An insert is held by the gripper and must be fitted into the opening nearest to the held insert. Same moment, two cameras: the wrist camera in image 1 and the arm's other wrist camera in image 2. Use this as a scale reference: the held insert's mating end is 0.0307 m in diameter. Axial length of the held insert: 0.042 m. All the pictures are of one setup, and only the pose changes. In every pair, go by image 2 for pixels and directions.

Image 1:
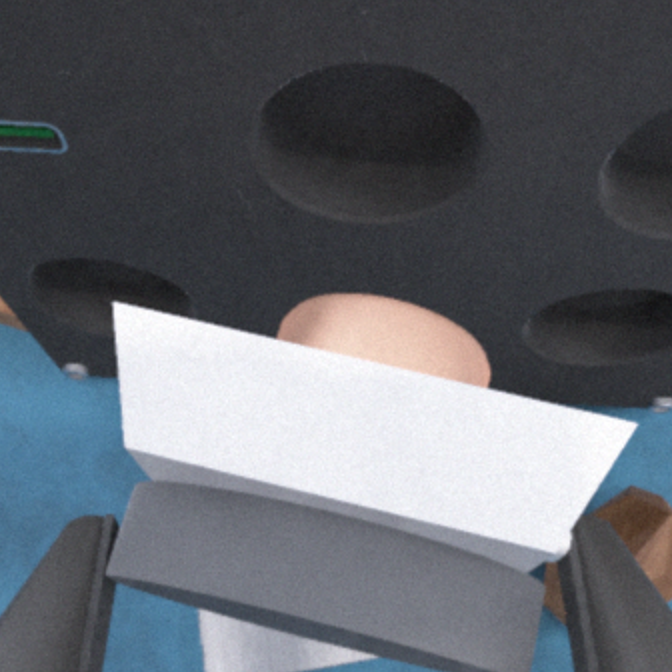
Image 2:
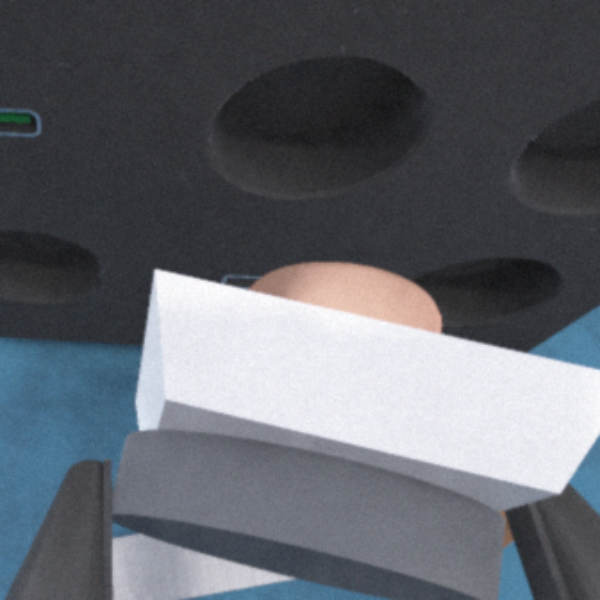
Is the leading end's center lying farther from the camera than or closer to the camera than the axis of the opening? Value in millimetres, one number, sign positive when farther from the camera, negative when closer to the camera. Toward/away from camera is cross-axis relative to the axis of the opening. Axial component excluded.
4

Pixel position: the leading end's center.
(338, 310)

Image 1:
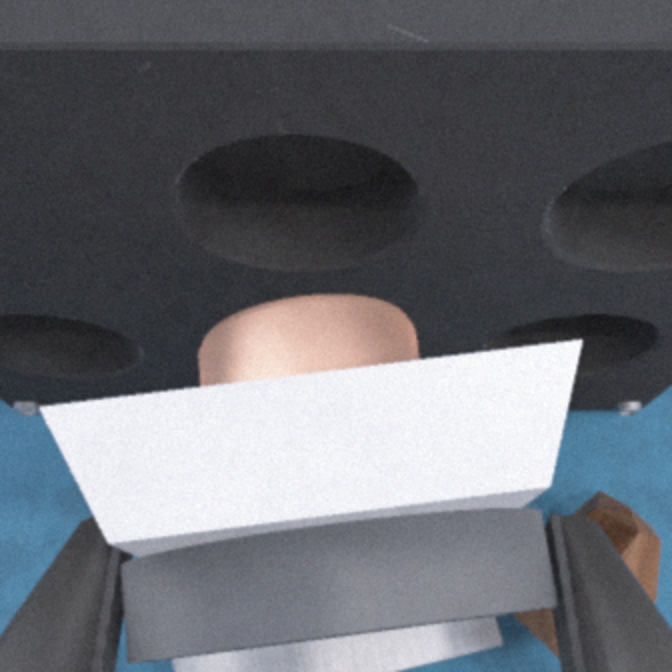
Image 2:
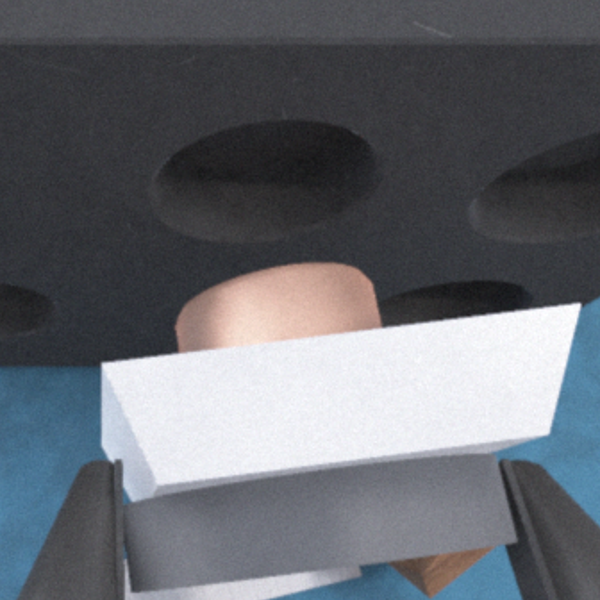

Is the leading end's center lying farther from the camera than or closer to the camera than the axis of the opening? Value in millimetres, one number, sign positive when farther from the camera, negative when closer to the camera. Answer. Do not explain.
3

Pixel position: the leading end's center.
(270, 303)
